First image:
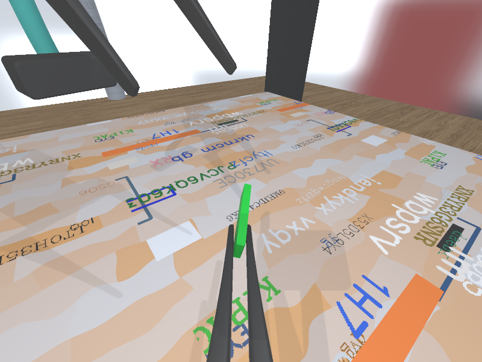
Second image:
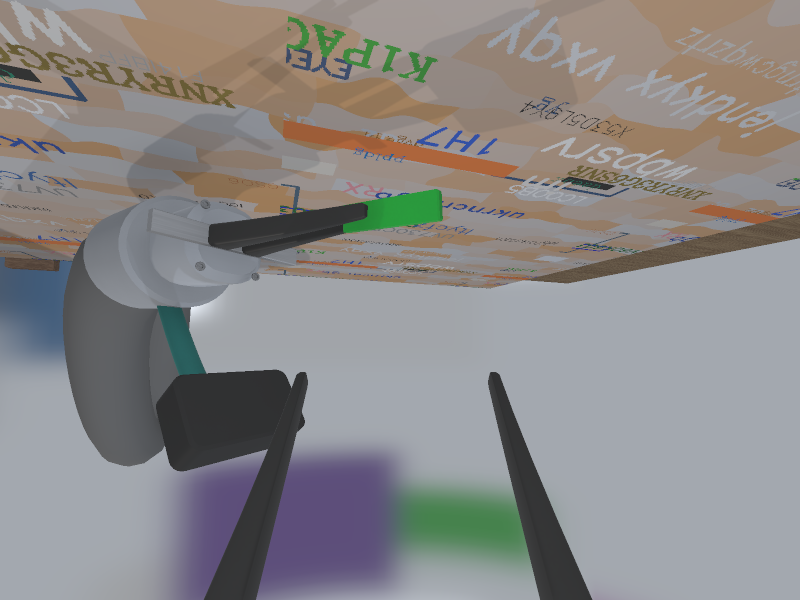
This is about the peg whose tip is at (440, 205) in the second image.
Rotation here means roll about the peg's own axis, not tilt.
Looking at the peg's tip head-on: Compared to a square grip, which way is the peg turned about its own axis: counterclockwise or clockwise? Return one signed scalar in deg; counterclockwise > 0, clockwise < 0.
12
